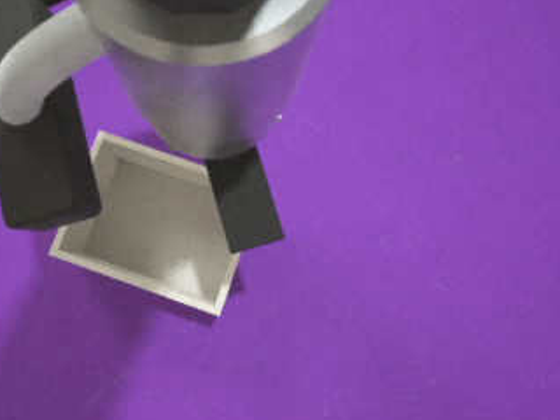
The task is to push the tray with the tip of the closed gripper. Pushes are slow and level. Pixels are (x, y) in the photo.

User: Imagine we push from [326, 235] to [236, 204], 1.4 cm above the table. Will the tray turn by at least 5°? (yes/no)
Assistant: yes
